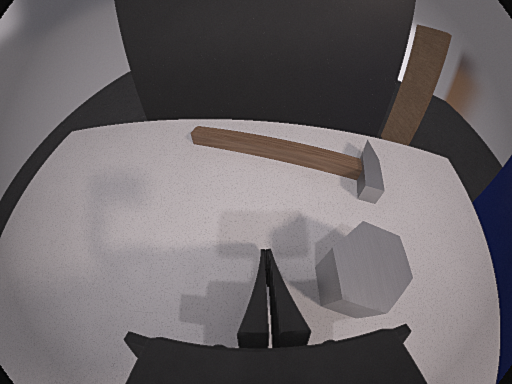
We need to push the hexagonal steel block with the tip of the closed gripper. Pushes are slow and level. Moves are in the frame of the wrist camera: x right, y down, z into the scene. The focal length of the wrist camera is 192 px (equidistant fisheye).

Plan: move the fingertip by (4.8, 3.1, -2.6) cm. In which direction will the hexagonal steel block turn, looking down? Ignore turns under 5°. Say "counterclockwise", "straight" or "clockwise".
counterclockwise

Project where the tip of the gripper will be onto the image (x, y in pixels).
(335, 307)
